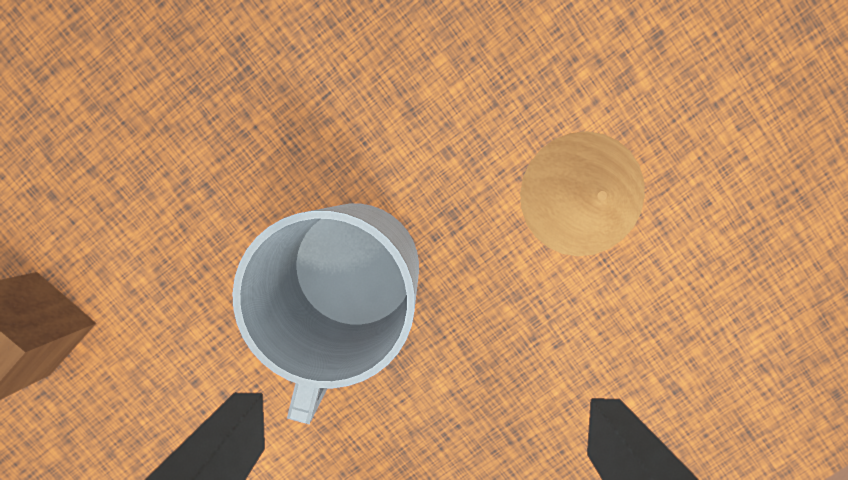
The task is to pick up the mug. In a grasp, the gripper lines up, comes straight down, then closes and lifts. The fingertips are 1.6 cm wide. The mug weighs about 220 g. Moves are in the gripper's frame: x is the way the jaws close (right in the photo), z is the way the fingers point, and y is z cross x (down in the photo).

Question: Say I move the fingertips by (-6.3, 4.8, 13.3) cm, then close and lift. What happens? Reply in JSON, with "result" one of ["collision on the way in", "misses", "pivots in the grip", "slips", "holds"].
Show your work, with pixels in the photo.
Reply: Open fingertips: (249, 370) and (392, 372)
Their height above the table: 3.3 cm
Way in: clear.
The fingers overlap it by 4.1 cm from their tips.
Width at the pads: 1.6 cm
Once gripped, the pads press on it head-on.
Weight: about 220 g
Center of mass: (342, 288), 5.6 cm horizontally from the middle of where it's gripped
The pads can hold that.
Answer: {"result": "holds"}
